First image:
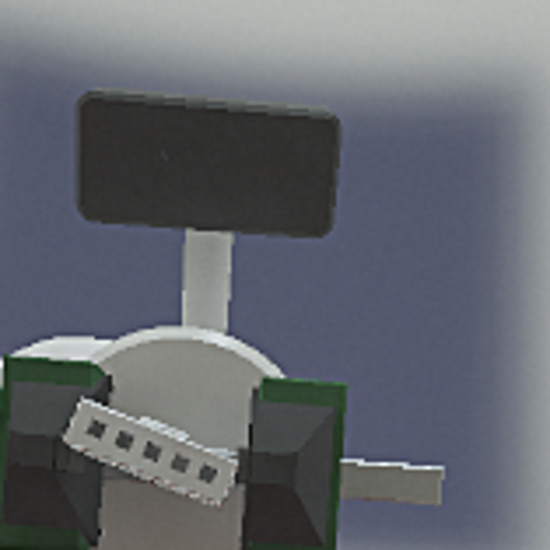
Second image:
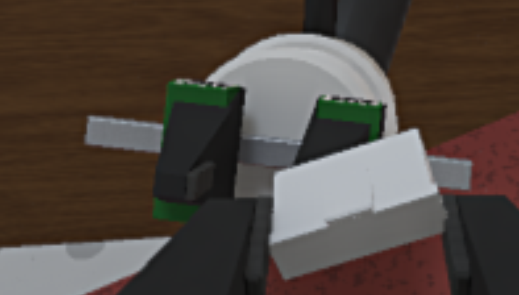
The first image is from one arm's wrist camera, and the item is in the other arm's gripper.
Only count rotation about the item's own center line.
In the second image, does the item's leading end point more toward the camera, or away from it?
Away

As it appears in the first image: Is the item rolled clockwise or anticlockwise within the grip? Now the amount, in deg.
Clockwise, 18°

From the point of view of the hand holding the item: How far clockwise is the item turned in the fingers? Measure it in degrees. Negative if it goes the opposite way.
-18

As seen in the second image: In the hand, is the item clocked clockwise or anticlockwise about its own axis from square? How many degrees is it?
Anticlockwise, 18°

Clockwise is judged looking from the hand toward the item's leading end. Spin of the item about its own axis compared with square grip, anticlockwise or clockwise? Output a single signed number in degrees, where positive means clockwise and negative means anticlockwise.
-18
